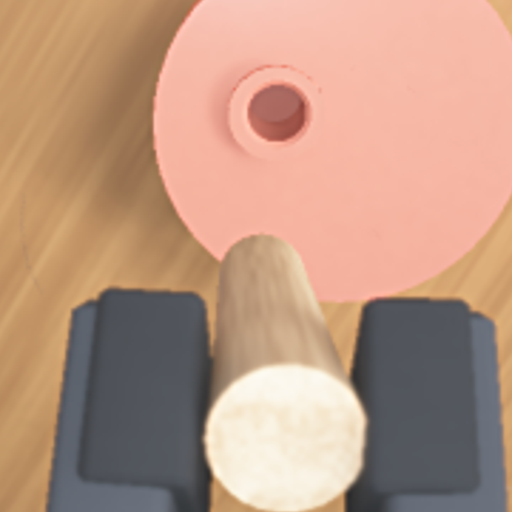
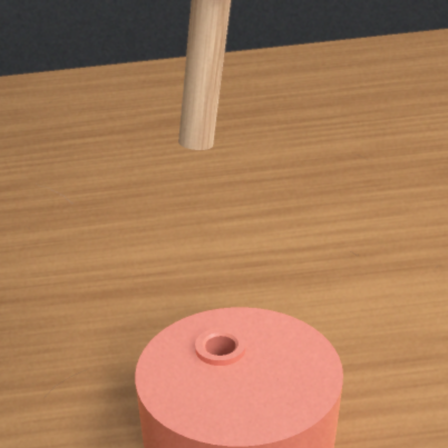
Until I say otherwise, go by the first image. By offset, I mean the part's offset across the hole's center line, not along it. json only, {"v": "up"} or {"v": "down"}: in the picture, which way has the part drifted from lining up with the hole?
{"v": "down"}

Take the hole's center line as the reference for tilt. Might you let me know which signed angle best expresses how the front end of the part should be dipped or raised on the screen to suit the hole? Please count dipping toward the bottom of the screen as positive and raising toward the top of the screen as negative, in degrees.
-10°

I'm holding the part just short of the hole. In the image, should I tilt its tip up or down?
Up

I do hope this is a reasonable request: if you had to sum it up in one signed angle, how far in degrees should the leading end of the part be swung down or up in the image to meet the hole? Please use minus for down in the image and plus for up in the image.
+10°

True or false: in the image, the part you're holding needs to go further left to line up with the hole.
False

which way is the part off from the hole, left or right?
left
